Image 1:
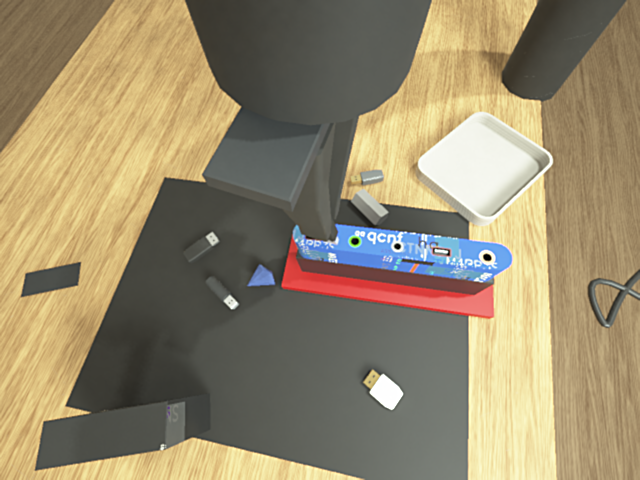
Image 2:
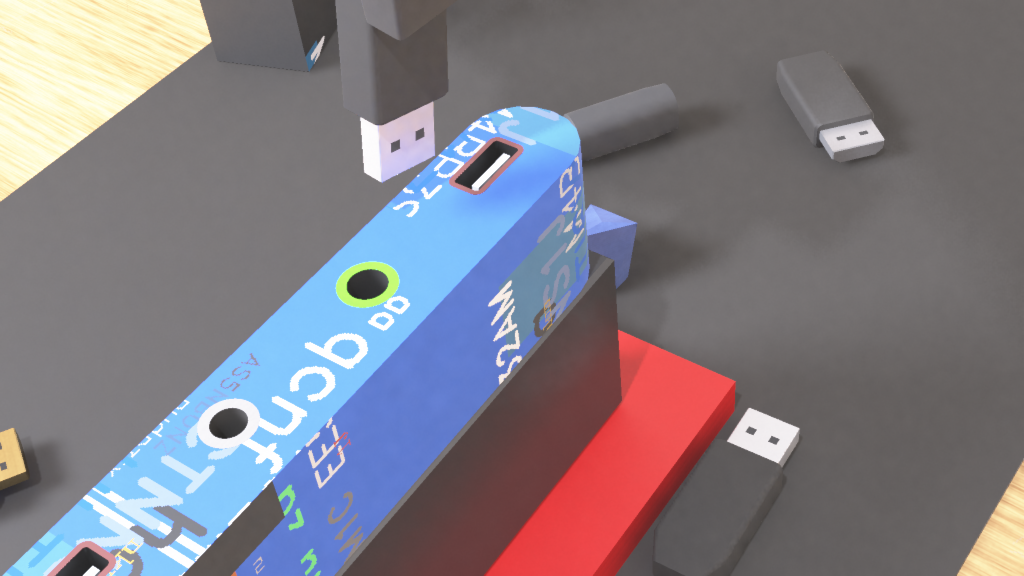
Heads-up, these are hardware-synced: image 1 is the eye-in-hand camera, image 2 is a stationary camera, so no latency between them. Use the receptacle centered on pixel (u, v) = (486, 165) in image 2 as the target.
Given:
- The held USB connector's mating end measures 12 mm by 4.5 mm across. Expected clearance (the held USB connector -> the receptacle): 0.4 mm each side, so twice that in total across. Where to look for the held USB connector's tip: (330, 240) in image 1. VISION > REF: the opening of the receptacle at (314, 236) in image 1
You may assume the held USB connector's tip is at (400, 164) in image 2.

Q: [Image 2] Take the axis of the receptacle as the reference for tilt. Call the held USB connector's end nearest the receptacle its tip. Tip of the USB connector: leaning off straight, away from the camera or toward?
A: Toward

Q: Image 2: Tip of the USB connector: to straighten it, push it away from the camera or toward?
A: Away

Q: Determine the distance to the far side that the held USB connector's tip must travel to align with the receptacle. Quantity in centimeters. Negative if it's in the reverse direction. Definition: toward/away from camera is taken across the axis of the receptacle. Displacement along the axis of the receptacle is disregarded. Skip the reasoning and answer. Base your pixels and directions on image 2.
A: +0.70

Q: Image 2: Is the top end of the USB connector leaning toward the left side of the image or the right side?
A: Right side

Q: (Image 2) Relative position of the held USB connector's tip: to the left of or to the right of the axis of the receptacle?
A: left

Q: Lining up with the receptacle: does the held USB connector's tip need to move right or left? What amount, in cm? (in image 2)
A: right, 1.45 cm

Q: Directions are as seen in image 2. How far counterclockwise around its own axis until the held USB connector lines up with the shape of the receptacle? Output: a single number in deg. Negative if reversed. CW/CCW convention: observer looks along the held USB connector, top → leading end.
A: +10

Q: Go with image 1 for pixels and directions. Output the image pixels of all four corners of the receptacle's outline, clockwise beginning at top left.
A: (306, 232), (322, 234), (321, 240), (305, 238)

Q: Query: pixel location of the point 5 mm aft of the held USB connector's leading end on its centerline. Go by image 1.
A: (329, 238)

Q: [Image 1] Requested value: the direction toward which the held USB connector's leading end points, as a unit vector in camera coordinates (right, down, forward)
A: [0.25, 0.39, 0.89]

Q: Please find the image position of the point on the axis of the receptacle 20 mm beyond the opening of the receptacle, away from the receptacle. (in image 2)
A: (474, 73)

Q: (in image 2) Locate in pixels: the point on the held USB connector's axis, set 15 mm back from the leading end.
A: (395, 84)

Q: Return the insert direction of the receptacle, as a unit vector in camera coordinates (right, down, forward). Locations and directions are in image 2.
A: [0.09, 0.69, 0.72]

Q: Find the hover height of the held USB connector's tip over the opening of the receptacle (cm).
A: 0.93 cm

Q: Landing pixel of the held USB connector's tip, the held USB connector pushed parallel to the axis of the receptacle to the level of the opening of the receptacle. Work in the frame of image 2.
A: (408, 205)

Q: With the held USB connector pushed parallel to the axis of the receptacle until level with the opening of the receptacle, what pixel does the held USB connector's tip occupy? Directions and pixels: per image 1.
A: (331, 245)

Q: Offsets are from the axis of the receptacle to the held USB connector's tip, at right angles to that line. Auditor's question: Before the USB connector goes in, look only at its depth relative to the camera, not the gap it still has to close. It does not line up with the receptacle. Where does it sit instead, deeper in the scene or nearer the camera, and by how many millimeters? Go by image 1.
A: Nearer the camera, 10.2 mm

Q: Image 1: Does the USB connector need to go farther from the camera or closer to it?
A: Farther from the camera, by 10.2 mm.

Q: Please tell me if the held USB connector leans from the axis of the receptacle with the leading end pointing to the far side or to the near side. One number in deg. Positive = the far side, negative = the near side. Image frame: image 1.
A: -3
